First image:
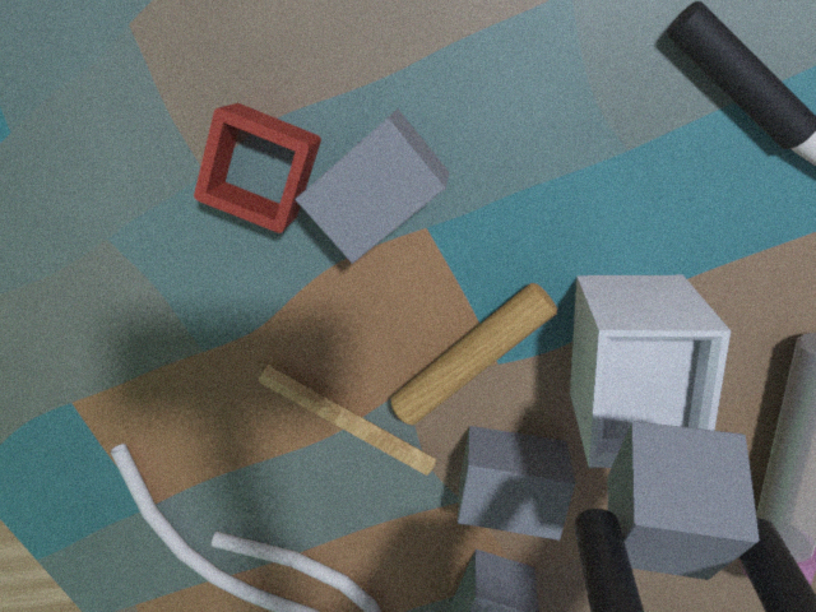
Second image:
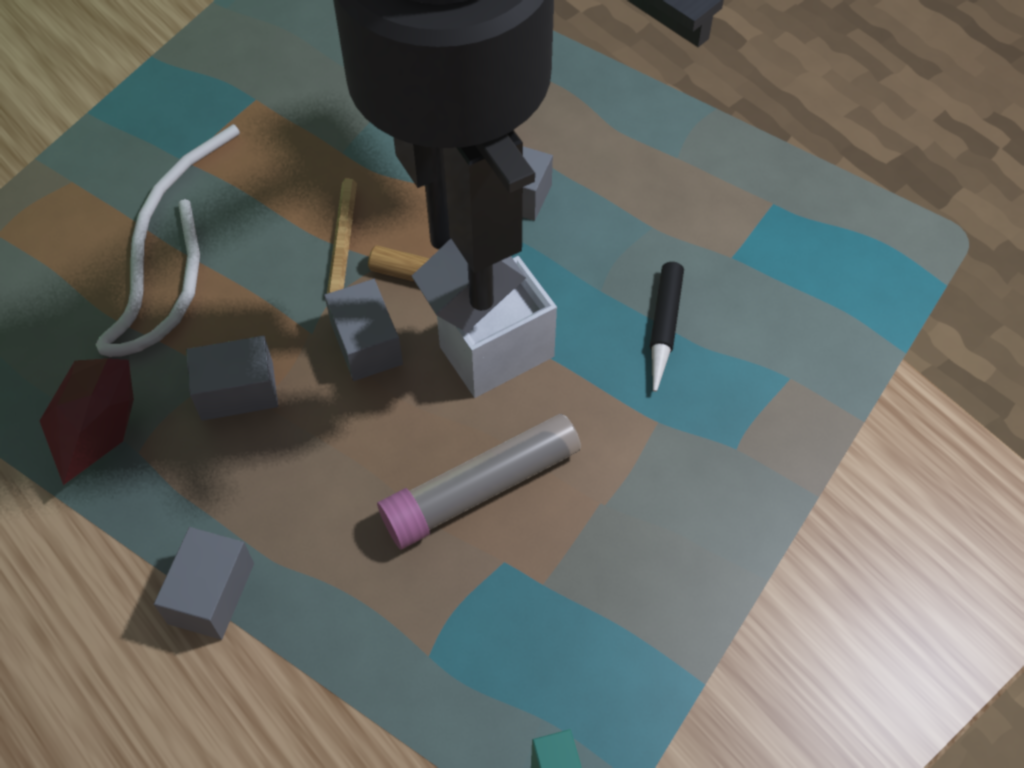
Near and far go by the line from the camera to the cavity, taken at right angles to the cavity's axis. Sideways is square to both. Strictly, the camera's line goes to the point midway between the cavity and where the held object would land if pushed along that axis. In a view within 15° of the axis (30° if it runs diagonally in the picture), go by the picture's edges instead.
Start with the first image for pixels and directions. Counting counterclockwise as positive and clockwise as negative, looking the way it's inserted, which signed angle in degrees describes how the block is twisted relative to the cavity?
-2°
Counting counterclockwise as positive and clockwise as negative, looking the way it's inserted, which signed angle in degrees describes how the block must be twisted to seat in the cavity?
2°
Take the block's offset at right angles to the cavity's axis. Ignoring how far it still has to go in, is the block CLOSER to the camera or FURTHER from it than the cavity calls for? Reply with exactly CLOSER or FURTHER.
FURTHER
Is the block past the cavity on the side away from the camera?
Yes
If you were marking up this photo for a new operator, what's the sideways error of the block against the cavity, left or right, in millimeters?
Left, 3 mm
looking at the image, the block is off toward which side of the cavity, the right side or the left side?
the left side
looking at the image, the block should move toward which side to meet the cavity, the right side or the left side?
the right side
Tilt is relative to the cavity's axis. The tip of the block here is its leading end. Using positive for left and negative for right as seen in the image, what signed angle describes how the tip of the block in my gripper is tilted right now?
-19°
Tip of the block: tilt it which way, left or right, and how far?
19° to the left
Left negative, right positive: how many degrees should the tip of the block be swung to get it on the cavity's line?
-19°
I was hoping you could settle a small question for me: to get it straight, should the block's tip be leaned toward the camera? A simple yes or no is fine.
No
